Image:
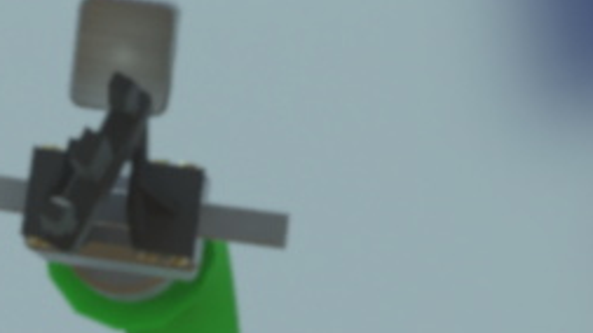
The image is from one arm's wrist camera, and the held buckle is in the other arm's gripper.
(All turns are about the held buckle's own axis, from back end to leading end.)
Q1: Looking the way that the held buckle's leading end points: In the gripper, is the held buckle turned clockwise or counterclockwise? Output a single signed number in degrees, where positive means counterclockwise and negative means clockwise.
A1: +20.2

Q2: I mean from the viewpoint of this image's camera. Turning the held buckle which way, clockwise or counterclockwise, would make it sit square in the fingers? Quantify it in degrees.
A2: 20.2 degrees counterclockwise

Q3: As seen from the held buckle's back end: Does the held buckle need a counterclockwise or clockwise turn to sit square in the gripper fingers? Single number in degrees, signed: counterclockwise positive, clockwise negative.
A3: -20.2

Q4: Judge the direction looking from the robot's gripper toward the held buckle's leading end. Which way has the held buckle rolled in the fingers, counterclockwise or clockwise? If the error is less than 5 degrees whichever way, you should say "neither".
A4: counterclockwise
